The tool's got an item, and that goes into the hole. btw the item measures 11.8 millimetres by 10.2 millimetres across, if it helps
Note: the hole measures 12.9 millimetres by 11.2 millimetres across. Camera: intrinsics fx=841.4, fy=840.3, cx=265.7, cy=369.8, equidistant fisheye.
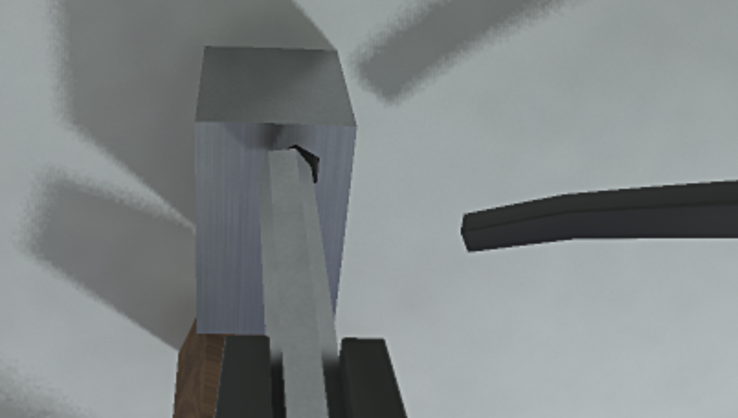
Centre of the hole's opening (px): (294, 169)
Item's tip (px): (284, 170)
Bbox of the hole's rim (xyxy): [269, 145, 319, 191]
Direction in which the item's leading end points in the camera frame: [-0.03, -0.68, 0.74]
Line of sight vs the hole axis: 29°
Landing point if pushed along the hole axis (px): (283, 154)
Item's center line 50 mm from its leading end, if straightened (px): (294, 310)
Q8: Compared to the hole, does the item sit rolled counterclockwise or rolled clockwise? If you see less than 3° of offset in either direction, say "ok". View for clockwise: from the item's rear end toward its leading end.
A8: Clockwise
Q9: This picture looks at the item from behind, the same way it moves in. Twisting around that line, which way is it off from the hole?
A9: Clockwise.
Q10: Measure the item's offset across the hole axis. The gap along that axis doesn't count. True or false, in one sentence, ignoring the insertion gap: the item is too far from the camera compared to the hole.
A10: False, it is not too far from the camera.
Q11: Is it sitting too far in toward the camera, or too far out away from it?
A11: Too far in toward the camera
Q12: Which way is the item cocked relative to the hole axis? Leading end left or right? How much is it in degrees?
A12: Left, 1°
